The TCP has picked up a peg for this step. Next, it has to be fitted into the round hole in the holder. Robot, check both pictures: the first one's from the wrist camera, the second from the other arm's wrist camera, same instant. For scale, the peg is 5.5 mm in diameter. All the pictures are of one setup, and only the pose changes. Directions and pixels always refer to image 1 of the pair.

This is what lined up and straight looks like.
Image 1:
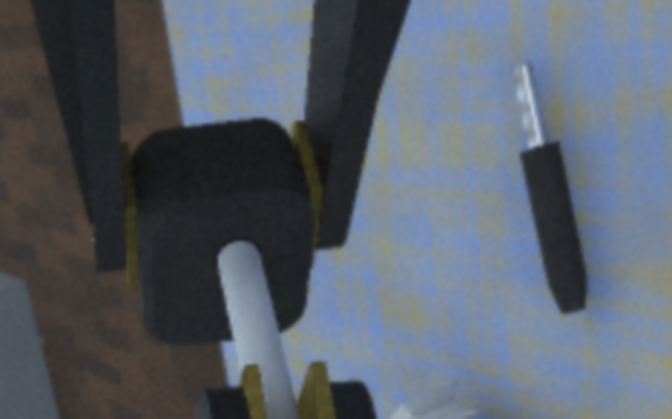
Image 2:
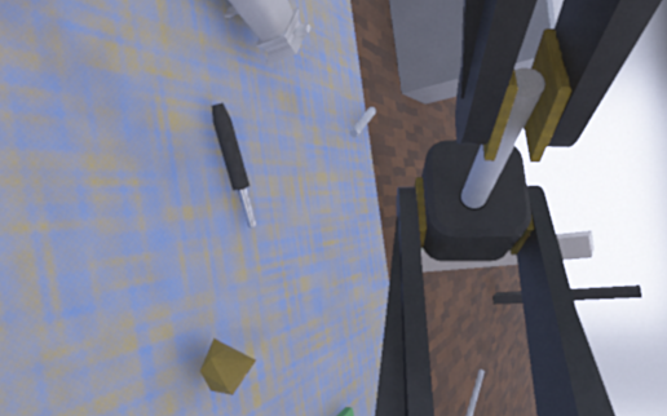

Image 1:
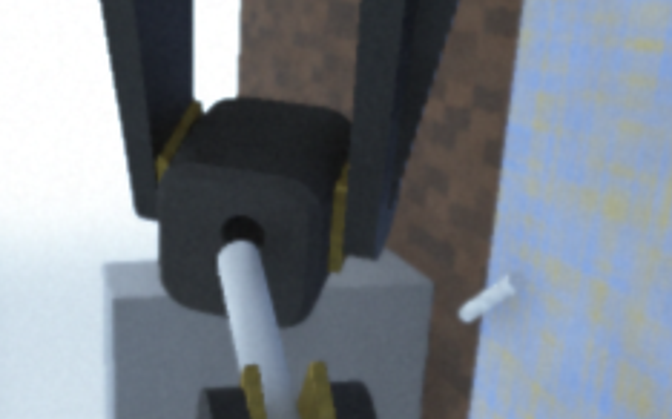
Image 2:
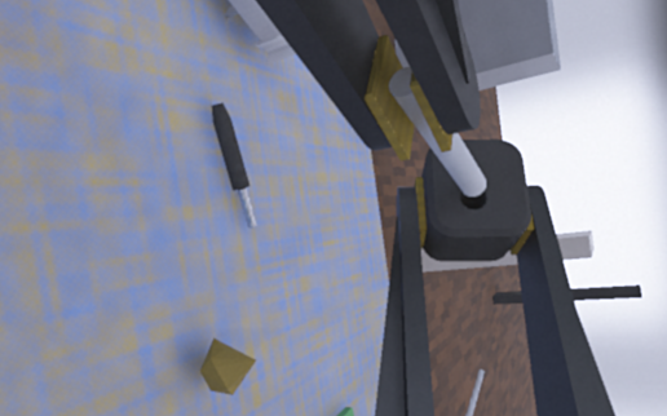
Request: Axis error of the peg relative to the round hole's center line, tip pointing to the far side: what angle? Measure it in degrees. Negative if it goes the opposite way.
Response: 10

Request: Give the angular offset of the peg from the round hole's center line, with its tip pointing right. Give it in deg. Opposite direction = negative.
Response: -25
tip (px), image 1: [238, 258]
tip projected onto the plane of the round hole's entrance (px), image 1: [245, 245]
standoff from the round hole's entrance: 3.0 mm
